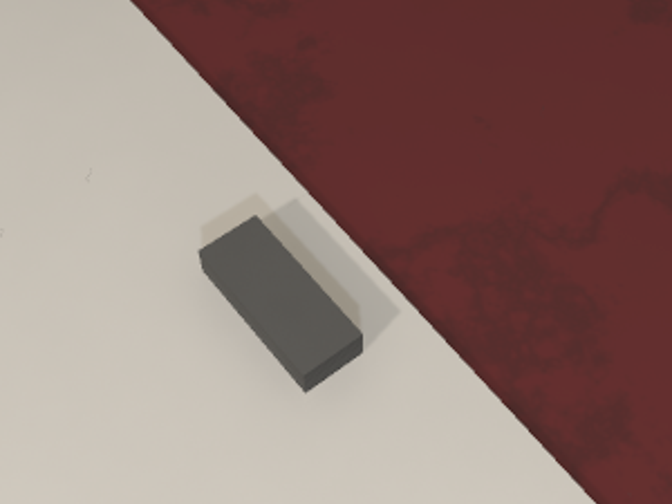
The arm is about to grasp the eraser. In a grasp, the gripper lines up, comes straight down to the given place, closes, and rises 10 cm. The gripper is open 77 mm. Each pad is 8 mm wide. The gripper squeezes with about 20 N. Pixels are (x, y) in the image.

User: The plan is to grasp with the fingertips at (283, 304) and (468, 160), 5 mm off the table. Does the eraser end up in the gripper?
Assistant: No.
